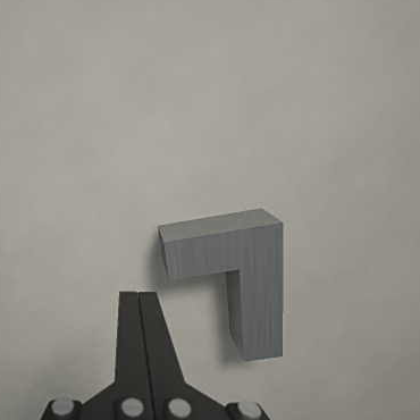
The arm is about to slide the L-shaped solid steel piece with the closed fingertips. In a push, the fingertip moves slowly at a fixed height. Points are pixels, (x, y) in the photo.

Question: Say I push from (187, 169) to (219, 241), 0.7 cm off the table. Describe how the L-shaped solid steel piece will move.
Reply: It slides along with almost no turn.
